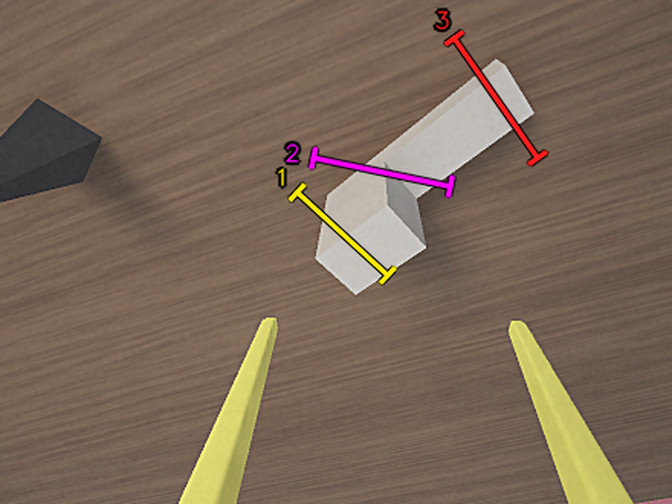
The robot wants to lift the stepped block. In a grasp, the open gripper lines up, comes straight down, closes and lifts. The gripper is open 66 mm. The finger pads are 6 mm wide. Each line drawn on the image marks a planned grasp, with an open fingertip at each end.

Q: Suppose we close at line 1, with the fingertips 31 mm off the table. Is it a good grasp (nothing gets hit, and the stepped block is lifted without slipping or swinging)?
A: Yes.
